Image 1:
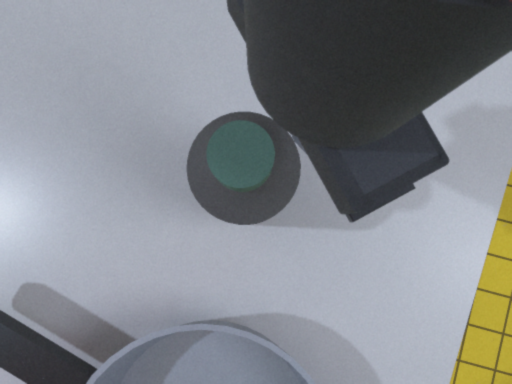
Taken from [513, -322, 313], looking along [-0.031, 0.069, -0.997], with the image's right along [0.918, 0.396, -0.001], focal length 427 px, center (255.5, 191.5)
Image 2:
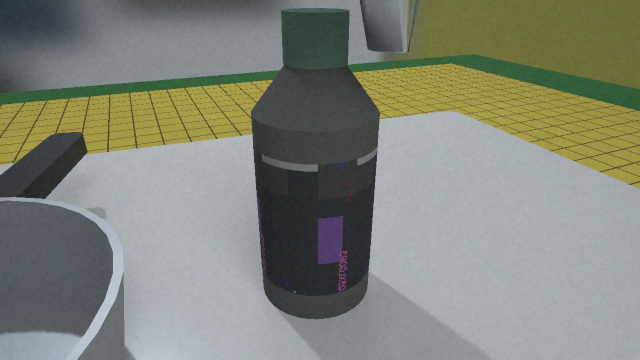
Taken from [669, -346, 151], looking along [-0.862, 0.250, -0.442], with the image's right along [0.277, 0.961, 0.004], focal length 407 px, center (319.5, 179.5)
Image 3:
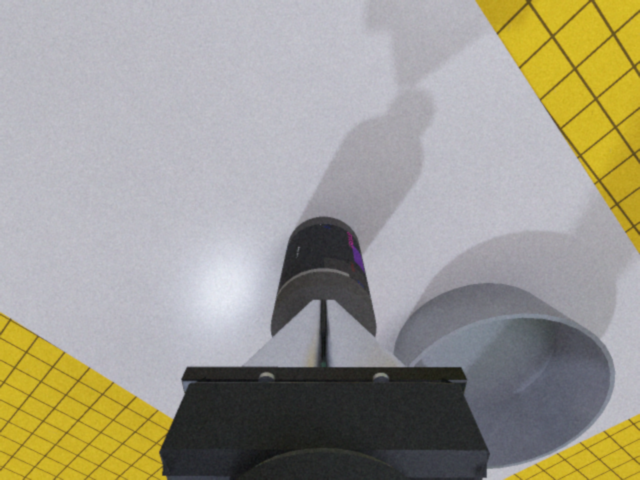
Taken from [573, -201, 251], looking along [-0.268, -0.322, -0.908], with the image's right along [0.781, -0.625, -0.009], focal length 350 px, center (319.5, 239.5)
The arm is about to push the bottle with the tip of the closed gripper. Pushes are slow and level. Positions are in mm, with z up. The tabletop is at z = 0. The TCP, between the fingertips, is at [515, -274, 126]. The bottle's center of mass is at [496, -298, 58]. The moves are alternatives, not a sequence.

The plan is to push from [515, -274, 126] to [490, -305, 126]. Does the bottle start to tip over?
Yes.

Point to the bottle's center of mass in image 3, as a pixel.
[323, 290]

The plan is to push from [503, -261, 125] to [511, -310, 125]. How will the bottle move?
It starts to tip over.
